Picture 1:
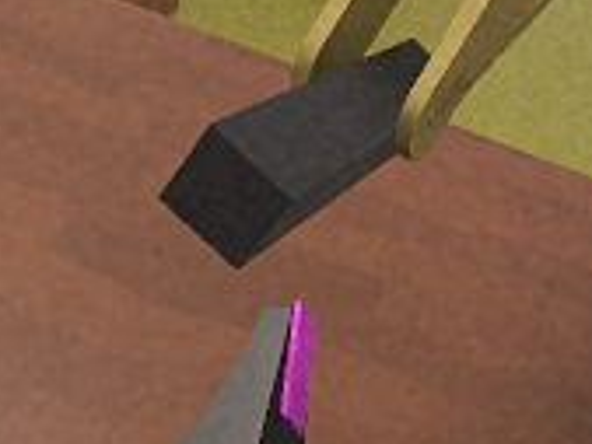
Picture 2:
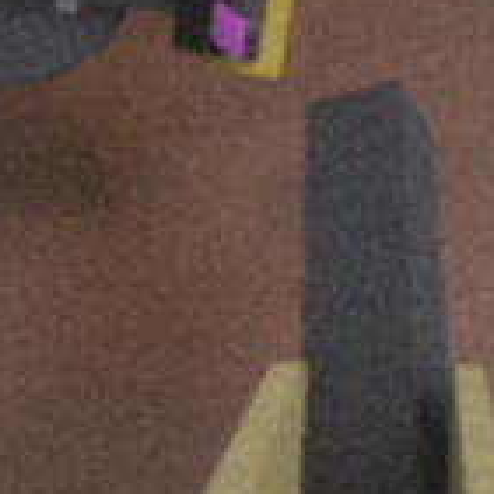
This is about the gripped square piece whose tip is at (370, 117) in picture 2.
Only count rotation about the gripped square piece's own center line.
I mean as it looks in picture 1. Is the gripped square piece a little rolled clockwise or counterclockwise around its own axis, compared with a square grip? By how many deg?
Clockwise, 19.6 deg
